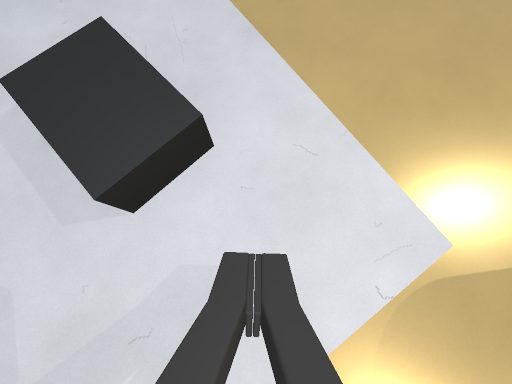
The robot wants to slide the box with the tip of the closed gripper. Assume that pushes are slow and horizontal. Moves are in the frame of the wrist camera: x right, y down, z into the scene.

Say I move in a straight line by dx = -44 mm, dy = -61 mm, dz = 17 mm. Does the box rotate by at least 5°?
Yes.

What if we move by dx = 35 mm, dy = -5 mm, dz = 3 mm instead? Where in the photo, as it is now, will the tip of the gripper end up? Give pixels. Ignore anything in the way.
(345, 248)

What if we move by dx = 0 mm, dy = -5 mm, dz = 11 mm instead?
(254, 245)
